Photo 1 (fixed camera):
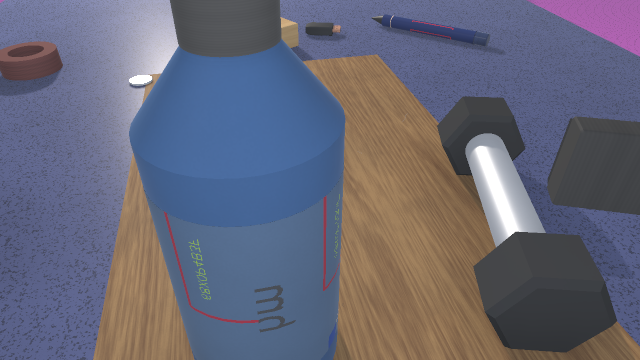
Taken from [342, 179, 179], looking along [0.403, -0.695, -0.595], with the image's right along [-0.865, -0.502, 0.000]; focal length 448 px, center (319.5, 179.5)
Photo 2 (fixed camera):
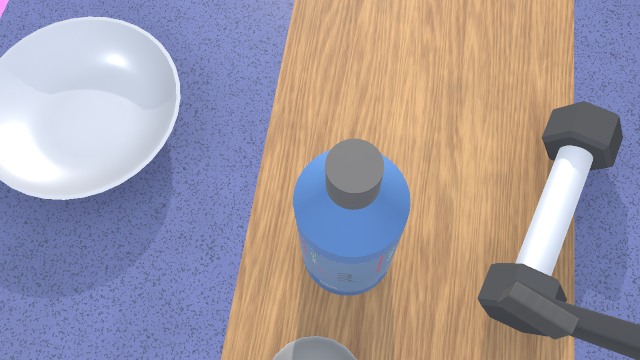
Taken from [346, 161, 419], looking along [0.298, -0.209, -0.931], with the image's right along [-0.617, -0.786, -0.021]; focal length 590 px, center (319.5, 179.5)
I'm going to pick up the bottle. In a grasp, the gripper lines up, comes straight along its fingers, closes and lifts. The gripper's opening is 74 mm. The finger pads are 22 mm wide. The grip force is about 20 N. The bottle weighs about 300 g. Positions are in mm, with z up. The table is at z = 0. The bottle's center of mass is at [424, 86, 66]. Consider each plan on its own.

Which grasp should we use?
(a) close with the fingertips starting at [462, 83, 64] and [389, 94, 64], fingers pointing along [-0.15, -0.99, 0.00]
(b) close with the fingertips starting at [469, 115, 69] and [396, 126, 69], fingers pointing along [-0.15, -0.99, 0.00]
(a)
